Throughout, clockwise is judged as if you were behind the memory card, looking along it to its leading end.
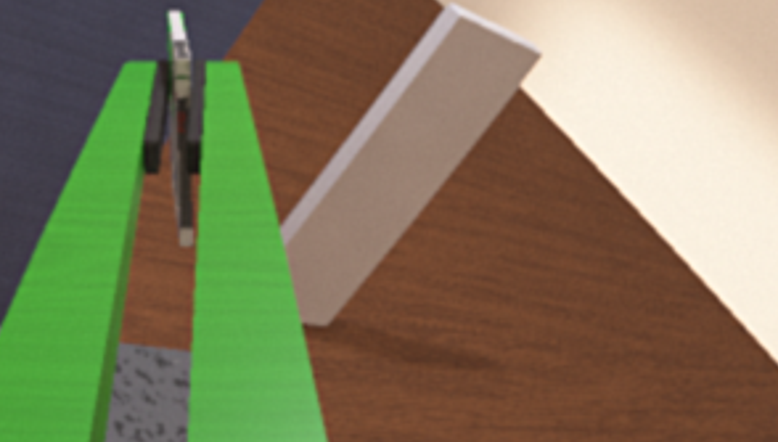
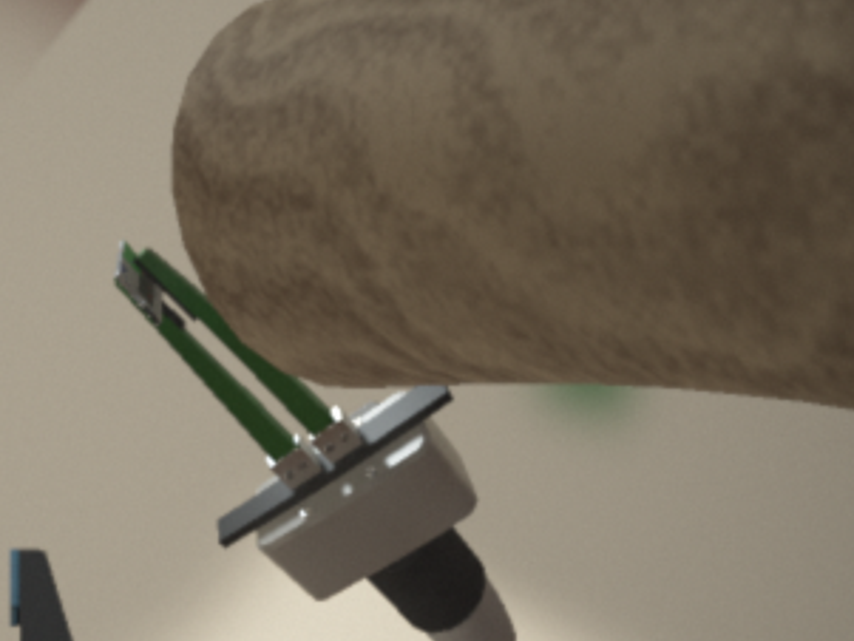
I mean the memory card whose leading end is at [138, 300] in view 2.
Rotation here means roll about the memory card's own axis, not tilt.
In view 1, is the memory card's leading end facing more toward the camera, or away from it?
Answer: away
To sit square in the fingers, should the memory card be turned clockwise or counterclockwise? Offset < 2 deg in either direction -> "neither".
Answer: clockwise
